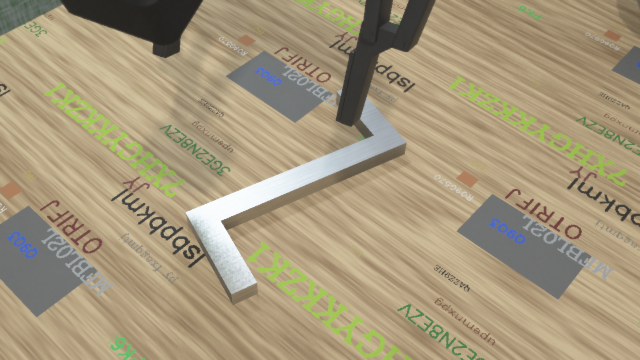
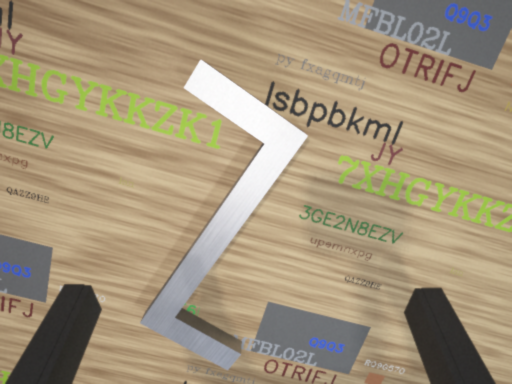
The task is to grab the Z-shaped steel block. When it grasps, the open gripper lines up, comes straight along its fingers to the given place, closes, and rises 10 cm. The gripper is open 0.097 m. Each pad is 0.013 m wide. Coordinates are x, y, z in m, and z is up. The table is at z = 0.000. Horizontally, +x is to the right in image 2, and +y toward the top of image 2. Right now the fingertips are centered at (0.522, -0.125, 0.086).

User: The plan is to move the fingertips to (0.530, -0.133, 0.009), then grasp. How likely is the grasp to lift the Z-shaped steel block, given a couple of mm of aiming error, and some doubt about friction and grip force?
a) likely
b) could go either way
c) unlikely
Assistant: b
